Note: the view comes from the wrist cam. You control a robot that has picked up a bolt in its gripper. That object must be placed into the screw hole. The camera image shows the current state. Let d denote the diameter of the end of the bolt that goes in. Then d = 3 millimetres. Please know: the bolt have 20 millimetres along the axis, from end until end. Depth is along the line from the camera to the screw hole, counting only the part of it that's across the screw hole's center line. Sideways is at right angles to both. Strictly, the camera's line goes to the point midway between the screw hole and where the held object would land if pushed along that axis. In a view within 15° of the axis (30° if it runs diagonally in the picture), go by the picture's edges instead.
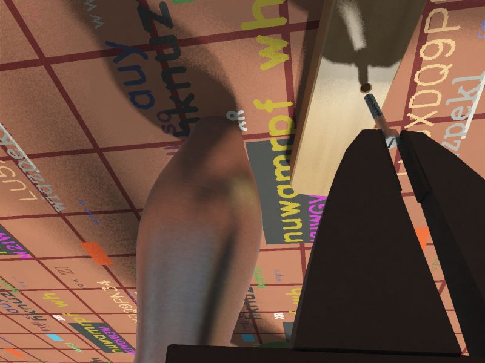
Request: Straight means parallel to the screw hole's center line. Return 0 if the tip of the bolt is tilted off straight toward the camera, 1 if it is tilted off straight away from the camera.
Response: 0

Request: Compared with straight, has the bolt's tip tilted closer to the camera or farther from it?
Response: Closer to the camera.

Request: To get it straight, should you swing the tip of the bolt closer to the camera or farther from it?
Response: farther

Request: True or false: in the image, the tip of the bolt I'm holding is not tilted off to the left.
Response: False

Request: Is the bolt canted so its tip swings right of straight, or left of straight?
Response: Left
